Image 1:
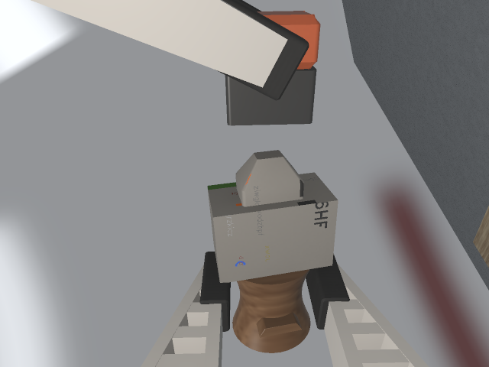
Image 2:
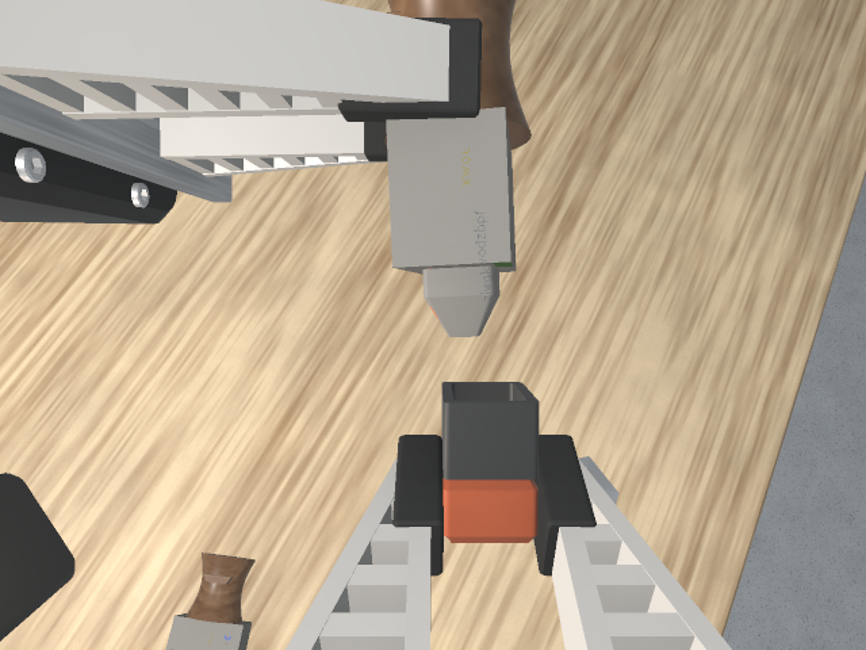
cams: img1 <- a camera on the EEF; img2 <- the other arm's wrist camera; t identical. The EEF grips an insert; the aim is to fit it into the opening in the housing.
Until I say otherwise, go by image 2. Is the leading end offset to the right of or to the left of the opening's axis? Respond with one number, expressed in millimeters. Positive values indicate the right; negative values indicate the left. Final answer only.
-3.7
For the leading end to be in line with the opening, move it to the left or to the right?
right
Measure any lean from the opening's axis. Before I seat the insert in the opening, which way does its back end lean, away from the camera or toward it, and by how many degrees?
Away from the camera, by 1.7 degrees.
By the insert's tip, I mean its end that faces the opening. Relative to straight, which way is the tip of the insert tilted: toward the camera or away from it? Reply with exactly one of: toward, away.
toward
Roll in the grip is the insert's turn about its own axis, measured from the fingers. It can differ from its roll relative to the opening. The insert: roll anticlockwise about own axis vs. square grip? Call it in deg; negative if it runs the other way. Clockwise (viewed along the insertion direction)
-9.0
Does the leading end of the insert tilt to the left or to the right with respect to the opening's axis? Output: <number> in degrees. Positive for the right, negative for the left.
+2.5
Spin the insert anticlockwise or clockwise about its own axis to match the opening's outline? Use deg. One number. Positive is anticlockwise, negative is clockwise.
+9.0
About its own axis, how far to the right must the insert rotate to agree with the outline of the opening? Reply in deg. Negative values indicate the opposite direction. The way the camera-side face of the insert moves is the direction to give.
+9.0
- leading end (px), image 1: (268, 154)
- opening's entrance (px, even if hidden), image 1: (267, 114)
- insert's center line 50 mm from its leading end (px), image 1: (270, 292)
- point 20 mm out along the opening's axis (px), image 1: (266, 180)
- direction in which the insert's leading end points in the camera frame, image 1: [-0.05, -0.89, -0.46]
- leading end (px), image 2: (465, 335)
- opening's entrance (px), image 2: (486, 391)
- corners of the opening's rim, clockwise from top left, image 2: (450, 383), (513, 383), (527, 400), (454, 400)
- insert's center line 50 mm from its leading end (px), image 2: (454, 49)
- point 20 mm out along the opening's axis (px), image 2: (486, 278)
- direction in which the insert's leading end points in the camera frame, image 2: [0.04, 1.00, 0.04]
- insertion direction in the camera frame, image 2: [0.00, 1.00, 0.07]
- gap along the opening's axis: 9.9 mm
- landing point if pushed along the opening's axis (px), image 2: (465, 391)
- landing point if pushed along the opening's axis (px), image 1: (269, 119)
